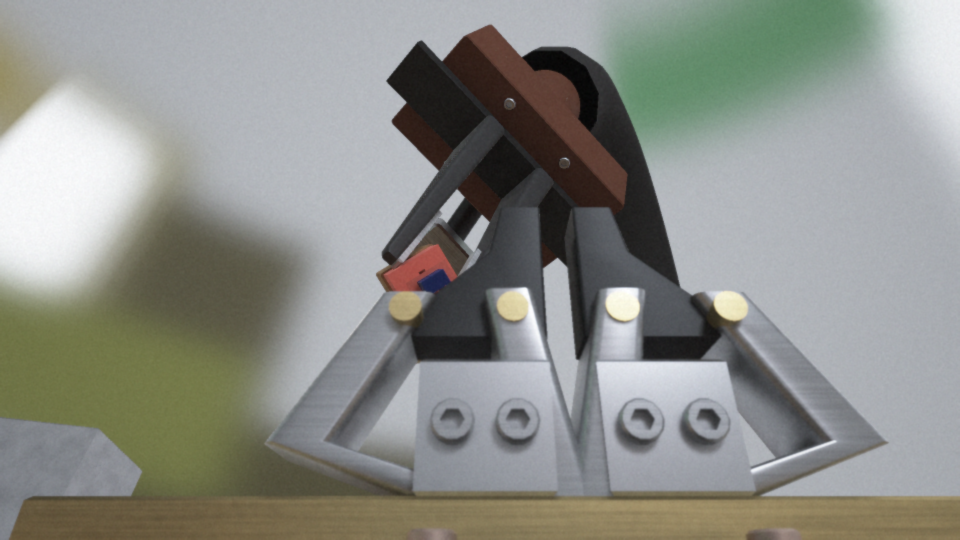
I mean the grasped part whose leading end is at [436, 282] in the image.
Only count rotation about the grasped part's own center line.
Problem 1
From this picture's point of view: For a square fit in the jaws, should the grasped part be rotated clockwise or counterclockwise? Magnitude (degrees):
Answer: counterclockwise, 15°
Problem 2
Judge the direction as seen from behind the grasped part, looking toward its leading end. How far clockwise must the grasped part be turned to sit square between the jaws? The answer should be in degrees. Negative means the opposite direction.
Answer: 15
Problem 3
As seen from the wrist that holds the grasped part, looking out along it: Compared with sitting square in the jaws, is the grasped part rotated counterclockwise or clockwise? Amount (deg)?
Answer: counterclockwise, 15°
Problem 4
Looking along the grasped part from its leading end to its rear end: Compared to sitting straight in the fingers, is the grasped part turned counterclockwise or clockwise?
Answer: clockwise
